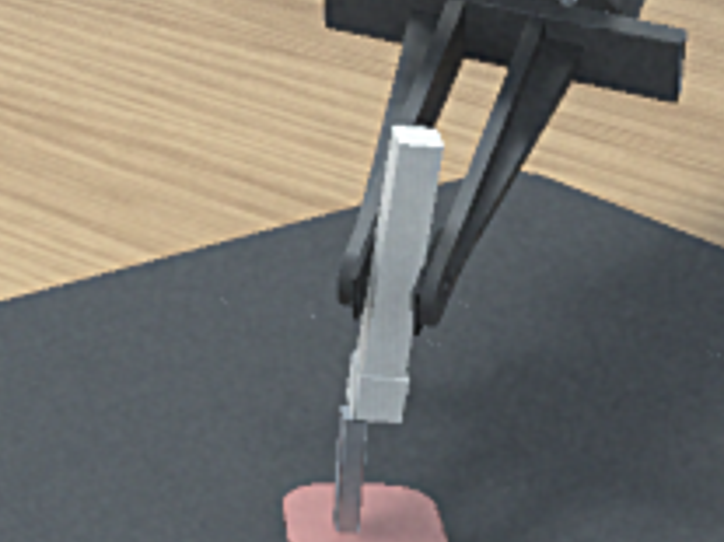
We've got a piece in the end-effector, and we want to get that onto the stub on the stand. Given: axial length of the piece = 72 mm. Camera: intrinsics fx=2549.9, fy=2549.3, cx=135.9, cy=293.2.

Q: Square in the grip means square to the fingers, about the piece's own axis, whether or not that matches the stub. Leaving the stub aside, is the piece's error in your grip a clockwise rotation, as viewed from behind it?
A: No

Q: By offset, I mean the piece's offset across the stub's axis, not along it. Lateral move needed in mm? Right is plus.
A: -5 mm

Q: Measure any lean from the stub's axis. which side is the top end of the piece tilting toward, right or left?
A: right

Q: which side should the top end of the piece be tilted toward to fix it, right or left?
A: left
